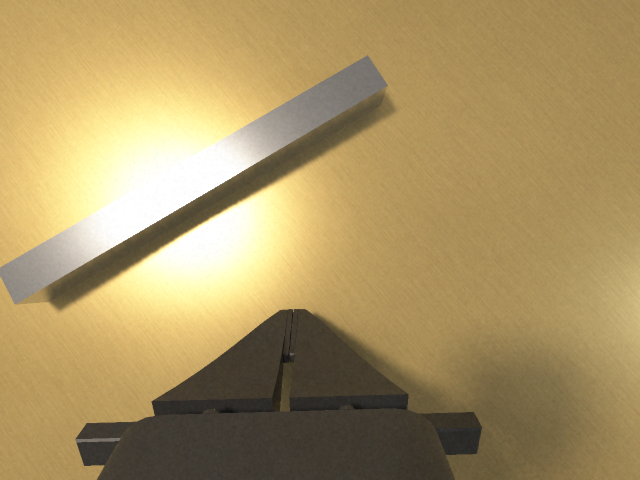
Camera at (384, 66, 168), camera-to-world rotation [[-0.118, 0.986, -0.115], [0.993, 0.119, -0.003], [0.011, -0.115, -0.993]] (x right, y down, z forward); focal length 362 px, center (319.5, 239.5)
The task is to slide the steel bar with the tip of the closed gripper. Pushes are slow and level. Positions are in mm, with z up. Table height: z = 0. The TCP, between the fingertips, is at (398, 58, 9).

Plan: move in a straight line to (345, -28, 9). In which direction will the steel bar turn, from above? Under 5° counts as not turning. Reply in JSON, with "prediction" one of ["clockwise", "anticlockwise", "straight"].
{"prediction": "clockwise"}

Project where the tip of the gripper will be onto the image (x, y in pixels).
(118, 169)

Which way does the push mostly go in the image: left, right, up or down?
left

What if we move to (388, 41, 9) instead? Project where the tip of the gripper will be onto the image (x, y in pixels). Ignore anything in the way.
(259, 284)

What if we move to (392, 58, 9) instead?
(296, 297)

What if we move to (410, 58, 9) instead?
(289, 340)

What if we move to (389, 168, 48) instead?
(625, 333)
